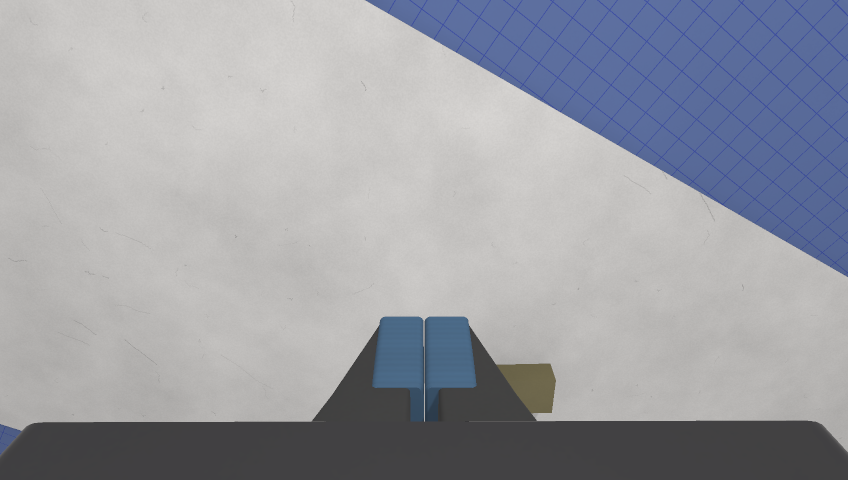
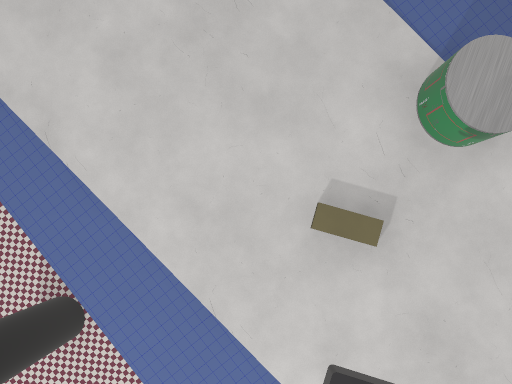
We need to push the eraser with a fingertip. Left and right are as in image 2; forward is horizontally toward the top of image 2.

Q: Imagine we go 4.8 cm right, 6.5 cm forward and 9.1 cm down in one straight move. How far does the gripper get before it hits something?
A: All the way
